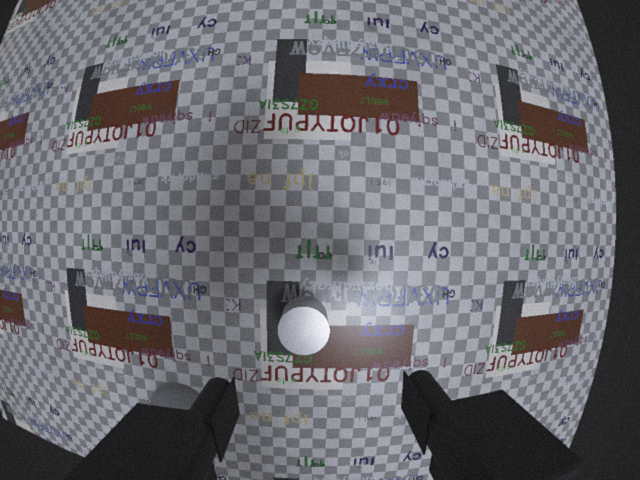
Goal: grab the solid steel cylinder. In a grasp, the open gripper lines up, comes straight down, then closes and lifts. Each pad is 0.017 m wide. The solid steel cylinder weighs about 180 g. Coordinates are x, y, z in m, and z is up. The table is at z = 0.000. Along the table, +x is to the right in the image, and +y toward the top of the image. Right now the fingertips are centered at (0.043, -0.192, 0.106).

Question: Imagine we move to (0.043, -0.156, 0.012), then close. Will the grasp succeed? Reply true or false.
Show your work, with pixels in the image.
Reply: Open fingertips: (267, 271) and (366, 268)
Their height above the table: 0.012 m
Way in: clear.
Between the pads: nothing. They close 0.011 m to the side of it.
Answer: false

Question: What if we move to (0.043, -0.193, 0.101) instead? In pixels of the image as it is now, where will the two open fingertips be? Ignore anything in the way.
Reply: (239, 391) and (399, 385)

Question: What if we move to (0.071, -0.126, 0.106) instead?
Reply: (309, 221) and (480, 217)

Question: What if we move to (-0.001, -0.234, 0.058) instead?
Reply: (190, 408) and (297, 413)

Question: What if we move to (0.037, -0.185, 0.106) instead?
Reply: (219, 378) and (387, 374)

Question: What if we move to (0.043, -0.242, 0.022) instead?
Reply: (270, 396) and (364, 393)

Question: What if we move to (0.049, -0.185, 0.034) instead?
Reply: (273, 325) and (380, 320)

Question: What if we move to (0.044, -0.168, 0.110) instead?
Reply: (231, 344) and (413, 337)

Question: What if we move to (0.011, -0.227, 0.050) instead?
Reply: (211, 395) and (318, 397)
